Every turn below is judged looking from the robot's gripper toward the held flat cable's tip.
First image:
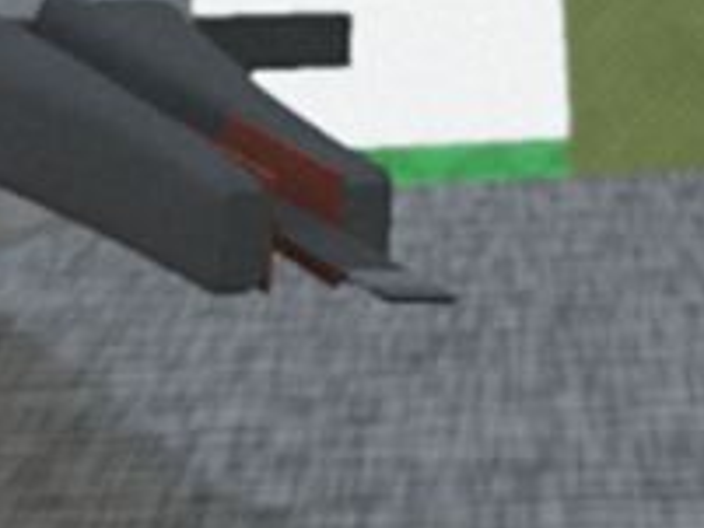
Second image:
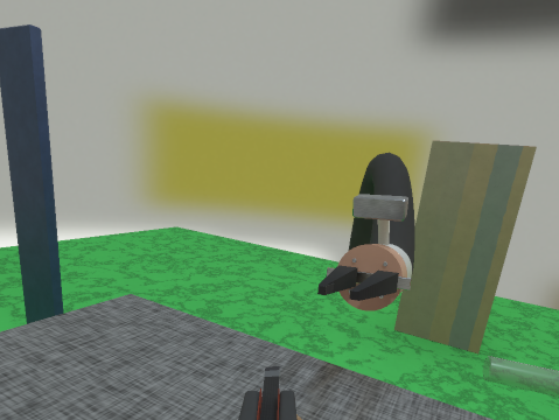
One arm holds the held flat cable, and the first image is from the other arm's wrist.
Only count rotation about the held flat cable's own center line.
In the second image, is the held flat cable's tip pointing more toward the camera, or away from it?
Away

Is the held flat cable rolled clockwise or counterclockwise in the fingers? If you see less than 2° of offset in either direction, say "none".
Counterclockwise
